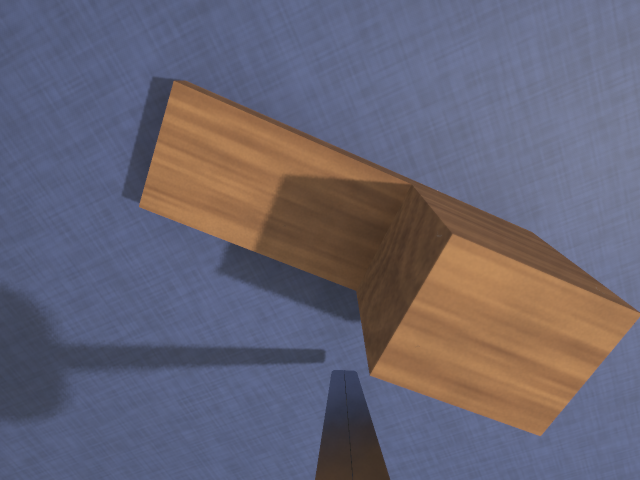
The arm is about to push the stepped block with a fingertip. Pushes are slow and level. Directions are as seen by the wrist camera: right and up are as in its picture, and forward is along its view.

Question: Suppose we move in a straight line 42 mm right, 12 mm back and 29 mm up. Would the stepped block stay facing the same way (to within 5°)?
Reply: No

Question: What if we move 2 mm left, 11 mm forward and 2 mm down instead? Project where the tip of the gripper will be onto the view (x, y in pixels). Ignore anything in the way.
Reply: (336, 372)

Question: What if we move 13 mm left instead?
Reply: (309, 375)

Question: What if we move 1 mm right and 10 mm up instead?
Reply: (346, 350)

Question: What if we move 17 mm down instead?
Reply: (343, 421)

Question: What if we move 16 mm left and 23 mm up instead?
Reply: (302, 315)
